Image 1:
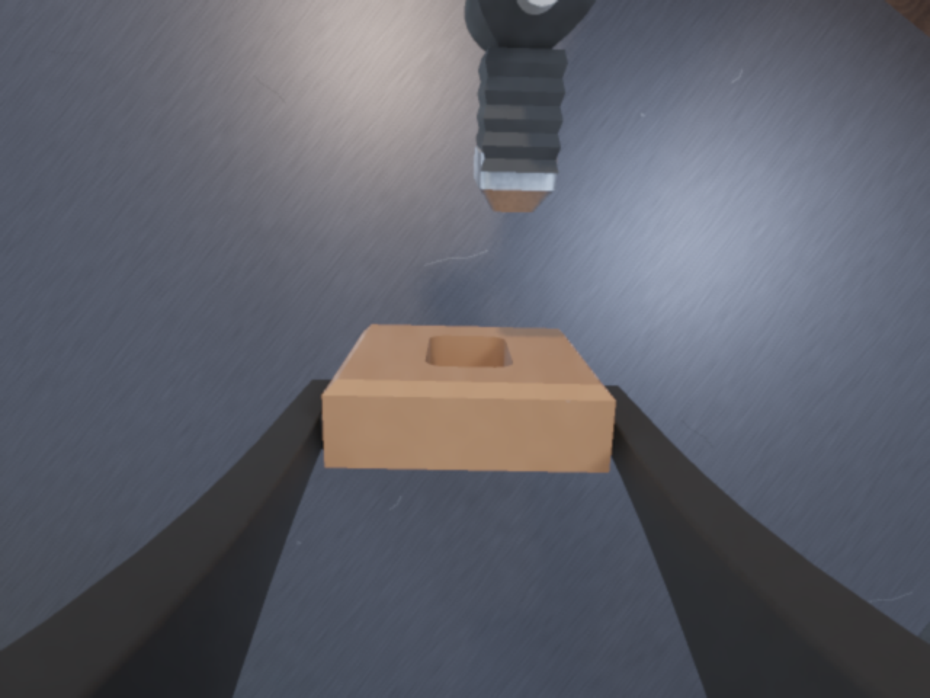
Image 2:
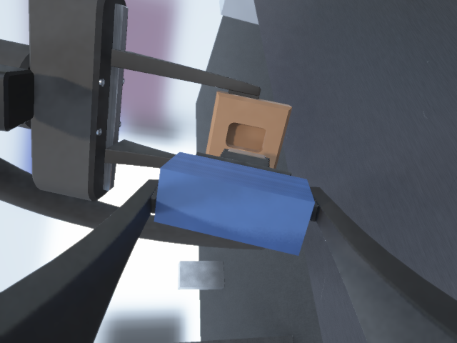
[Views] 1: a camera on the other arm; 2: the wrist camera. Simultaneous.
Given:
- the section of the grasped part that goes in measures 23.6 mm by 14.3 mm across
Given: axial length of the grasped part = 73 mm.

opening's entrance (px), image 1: (468, 349)
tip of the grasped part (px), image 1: (510, 207)
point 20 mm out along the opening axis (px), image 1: (470, 256)
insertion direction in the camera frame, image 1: [-0.02, 0.97, 0.25]
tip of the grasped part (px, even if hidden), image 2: (245, 161)
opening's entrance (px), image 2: (246, 137)
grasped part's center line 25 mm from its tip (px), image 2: (241, 173)
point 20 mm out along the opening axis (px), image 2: (247, 144)
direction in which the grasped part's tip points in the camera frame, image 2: [0.14, -0.31, 0.94]
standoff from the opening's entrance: 30 mm
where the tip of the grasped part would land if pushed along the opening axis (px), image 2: (243, 148)
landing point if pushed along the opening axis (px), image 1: (504, 350)
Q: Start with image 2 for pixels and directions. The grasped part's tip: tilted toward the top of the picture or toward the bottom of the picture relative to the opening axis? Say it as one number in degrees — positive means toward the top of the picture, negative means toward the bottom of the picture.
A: -1
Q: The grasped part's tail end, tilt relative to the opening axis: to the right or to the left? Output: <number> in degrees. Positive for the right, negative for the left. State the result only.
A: -7
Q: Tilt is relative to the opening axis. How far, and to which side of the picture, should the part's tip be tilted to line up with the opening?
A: 7° to the left
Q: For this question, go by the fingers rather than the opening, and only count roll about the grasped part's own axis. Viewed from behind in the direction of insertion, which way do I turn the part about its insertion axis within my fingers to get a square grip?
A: Anticlockwise
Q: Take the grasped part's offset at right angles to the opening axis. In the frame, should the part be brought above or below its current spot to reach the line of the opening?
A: Above
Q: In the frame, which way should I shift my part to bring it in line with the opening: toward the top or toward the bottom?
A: top
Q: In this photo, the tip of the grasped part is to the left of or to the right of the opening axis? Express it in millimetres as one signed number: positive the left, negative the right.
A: 1
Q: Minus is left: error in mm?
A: -1 mm
